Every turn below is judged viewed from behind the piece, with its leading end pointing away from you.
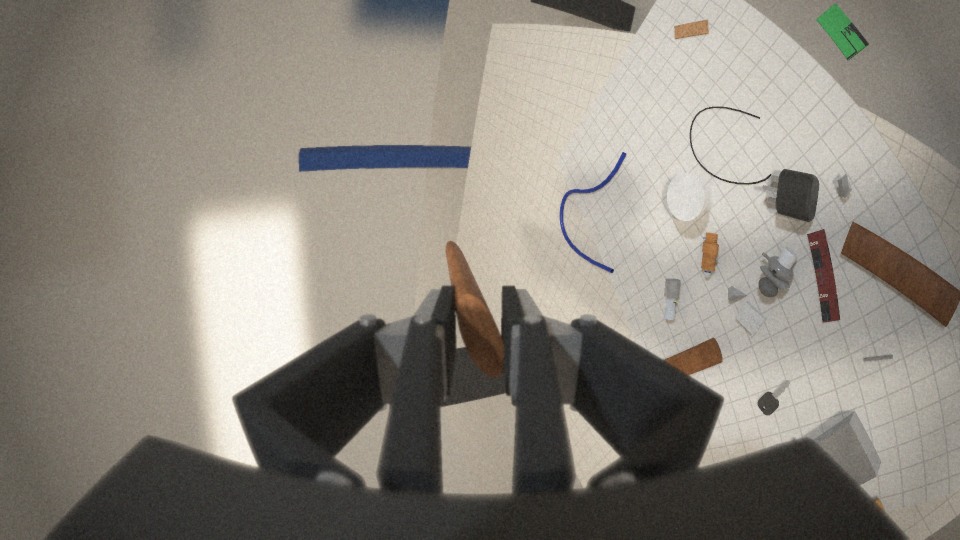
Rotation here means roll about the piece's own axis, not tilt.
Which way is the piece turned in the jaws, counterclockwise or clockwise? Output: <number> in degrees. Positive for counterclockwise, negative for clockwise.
+20

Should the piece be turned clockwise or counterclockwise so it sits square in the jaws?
clockwise
